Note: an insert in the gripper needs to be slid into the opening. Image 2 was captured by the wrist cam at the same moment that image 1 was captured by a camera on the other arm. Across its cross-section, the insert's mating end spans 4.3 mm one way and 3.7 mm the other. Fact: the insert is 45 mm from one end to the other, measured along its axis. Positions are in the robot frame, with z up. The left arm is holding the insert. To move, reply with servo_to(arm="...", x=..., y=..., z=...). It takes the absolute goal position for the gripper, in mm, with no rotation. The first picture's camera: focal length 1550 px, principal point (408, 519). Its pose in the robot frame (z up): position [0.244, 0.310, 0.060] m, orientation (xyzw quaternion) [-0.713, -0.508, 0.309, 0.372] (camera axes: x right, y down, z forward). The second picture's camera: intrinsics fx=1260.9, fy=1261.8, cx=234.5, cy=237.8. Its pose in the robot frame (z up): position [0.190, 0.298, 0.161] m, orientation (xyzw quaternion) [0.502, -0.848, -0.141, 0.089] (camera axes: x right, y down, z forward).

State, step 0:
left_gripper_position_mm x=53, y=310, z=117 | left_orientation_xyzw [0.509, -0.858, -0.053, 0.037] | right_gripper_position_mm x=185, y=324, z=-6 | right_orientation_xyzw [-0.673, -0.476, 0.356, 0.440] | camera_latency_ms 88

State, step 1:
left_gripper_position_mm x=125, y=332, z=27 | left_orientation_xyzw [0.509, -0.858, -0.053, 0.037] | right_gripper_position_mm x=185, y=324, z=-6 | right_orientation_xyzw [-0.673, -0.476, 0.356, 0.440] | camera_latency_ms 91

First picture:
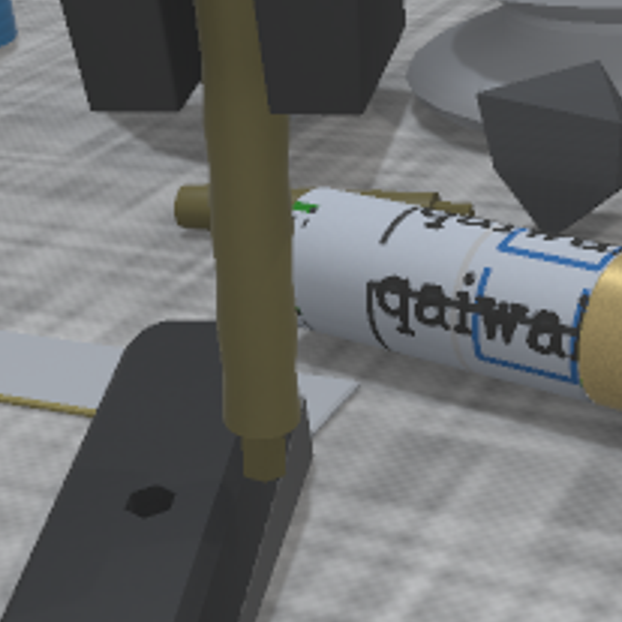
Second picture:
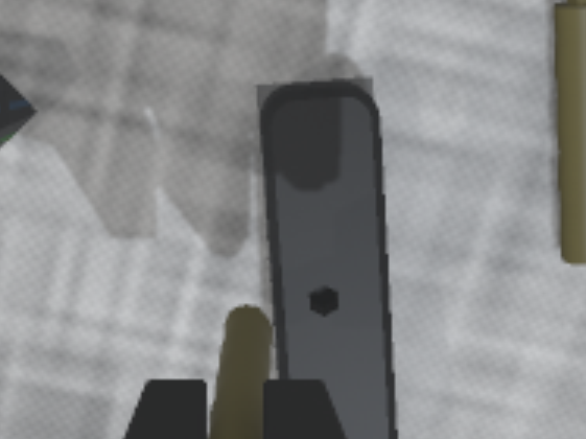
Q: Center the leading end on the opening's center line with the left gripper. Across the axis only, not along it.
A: servo_to(arm="left", x=121, y=322, z=27)
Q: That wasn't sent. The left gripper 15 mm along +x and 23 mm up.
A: servo_to(arm="left", x=140, y=332, z=50)
